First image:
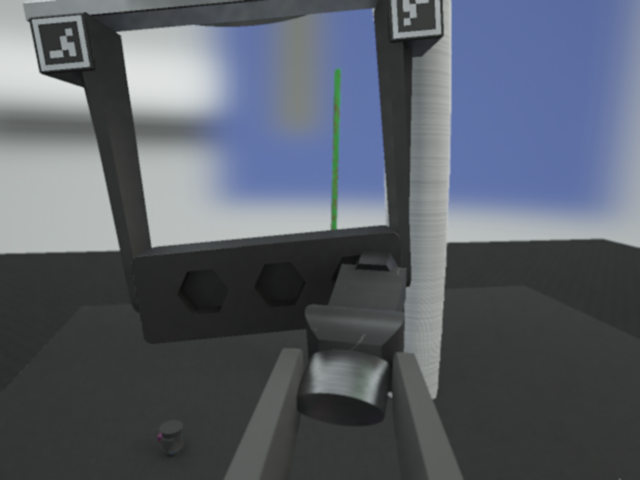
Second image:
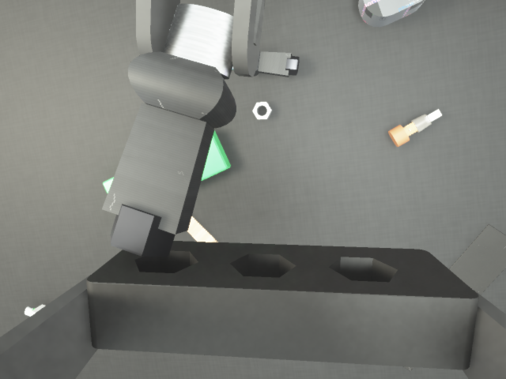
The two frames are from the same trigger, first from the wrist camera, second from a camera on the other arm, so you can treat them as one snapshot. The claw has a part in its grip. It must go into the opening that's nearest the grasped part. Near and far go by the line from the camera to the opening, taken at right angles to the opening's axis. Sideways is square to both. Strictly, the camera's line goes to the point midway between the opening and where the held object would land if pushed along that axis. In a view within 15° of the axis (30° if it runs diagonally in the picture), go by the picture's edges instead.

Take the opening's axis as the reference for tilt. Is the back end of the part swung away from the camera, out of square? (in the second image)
Yes
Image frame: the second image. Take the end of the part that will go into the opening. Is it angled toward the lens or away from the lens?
Toward the lens
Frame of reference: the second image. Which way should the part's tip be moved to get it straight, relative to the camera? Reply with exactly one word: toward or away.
away
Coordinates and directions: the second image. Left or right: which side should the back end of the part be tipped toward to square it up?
Left
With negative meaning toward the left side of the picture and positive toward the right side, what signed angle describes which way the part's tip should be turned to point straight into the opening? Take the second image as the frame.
+19°
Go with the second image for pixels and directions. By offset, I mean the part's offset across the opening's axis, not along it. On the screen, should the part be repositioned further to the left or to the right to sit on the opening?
It should be repositioned further to the right.
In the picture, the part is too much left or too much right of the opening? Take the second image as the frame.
Too much left
